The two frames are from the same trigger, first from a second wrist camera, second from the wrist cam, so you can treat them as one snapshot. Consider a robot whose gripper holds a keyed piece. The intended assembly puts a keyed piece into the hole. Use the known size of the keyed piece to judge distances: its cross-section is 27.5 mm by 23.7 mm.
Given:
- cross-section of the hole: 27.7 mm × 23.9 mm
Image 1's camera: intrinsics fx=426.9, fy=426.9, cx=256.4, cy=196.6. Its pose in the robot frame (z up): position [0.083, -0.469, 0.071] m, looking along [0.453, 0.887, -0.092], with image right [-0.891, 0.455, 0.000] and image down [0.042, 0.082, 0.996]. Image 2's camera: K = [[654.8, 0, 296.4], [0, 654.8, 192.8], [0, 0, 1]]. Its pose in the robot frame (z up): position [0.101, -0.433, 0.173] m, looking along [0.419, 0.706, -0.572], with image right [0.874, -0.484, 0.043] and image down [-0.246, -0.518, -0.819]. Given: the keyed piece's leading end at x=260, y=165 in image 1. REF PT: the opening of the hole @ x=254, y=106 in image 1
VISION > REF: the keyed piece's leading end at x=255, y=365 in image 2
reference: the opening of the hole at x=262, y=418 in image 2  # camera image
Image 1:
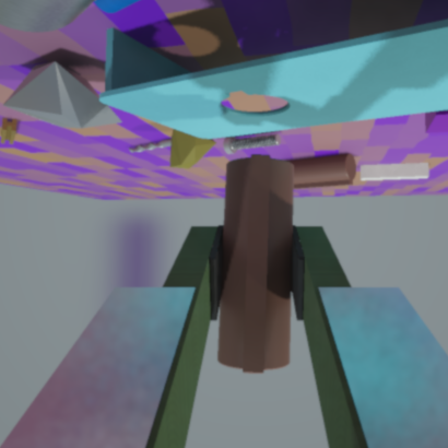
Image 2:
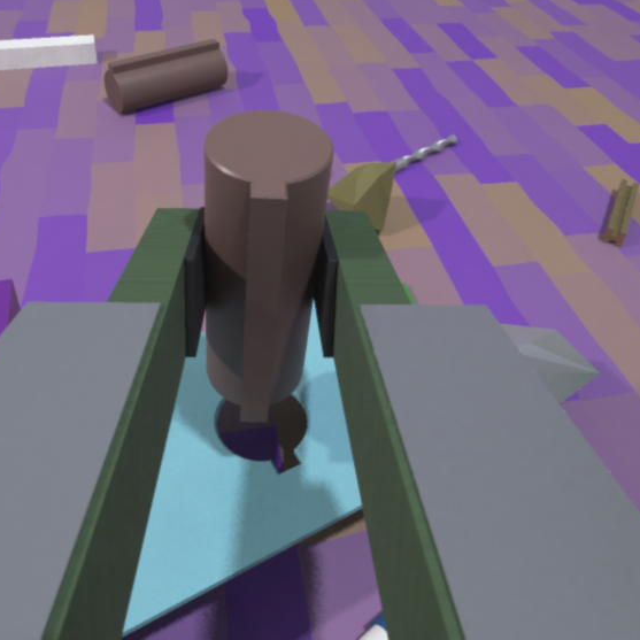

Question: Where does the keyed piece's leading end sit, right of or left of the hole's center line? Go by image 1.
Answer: Right

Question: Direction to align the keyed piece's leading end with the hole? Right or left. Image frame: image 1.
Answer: Left

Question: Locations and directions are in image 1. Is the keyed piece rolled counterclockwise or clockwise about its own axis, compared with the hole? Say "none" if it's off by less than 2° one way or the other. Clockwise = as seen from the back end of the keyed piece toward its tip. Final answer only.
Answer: Clockwise

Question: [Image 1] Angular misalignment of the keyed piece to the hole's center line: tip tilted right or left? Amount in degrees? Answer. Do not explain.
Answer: Right, 2°

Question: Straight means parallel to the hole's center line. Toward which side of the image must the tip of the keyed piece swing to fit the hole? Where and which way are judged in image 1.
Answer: Left

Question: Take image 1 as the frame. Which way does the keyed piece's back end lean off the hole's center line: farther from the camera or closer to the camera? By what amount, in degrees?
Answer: Closer, 3°
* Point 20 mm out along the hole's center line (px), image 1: x=254, y=162
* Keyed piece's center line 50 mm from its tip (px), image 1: x=255, y=312
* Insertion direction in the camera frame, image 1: [0.00, -1.00, 0.09]
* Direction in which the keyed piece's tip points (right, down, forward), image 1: [0.03, -0.99, 0.15]
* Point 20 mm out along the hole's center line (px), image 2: x=263, y=367
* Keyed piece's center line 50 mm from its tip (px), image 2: x=265, y=208
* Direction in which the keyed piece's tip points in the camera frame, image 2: [-0.08, 0.78, 0.62]
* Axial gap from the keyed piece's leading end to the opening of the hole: 21.1 mm
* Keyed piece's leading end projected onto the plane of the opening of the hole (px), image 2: x=254, y=419
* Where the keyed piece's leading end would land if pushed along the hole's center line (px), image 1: x=260, y=106

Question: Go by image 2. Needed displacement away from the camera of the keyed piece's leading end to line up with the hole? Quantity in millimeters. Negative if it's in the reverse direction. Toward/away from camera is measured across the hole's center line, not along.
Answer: 0.3

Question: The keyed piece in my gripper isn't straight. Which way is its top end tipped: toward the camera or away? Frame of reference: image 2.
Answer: Toward the camera.

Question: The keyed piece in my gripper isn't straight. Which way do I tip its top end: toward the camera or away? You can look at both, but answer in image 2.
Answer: Away from the camera.
